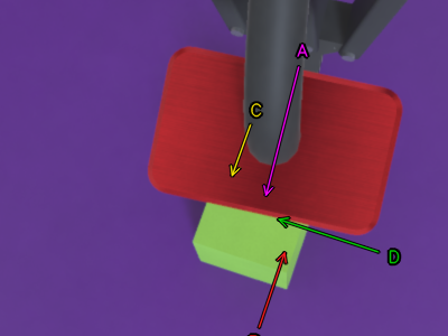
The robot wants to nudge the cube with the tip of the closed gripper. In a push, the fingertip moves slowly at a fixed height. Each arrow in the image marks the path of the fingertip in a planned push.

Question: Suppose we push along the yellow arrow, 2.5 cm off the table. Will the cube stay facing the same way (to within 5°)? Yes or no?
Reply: No
